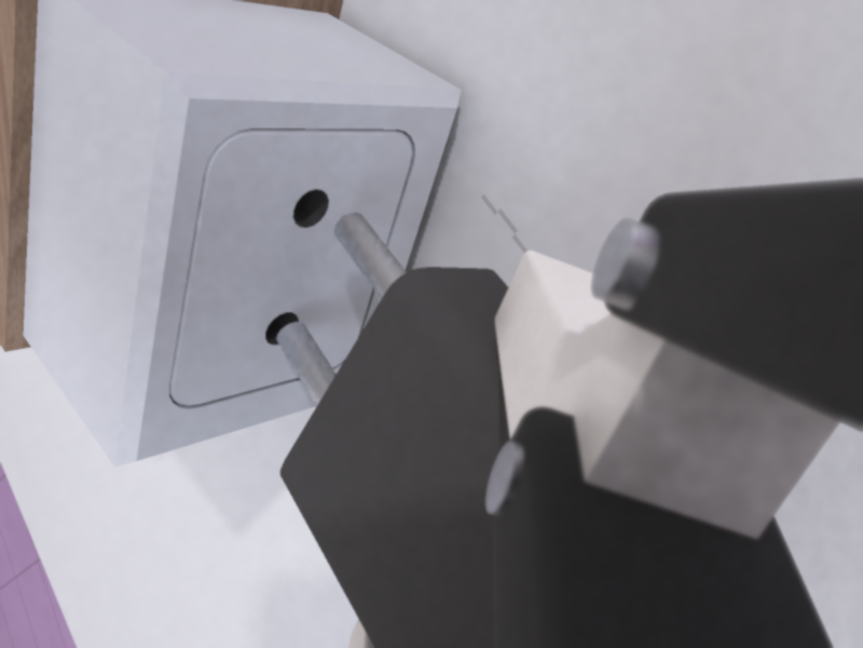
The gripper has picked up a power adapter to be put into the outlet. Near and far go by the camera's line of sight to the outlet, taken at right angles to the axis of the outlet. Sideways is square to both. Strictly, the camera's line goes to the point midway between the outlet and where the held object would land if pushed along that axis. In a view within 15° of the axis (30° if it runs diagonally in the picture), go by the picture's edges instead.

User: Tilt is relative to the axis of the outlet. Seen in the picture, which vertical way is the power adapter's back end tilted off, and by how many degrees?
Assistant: Down, 11°

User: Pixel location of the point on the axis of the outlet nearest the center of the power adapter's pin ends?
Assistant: (312, 286)

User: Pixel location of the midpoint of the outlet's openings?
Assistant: (296, 271)

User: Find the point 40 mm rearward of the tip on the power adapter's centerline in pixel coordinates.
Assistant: (486, 527)

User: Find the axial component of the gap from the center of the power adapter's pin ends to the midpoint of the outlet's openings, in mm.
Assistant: 4 mm

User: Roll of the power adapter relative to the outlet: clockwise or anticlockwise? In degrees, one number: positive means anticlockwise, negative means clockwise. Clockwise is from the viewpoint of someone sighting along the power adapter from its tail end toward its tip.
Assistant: -6

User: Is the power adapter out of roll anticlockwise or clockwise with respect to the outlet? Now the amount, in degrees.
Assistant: clockwise, 6°

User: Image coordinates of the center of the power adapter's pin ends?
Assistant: (317, 279)

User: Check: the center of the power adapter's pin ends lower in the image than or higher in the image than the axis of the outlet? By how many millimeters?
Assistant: higher, 1 mm

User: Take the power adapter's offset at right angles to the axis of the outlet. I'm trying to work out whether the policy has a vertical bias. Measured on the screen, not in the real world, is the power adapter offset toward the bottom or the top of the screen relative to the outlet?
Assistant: Top

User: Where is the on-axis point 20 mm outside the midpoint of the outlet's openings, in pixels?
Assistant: (388, 354)

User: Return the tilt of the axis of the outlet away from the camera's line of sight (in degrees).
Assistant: 49°

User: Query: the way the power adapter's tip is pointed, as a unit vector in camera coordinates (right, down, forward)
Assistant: [-0.53, -0.69, 0.49]

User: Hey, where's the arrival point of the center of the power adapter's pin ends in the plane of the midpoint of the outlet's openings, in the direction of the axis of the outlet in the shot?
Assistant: (300, 265)
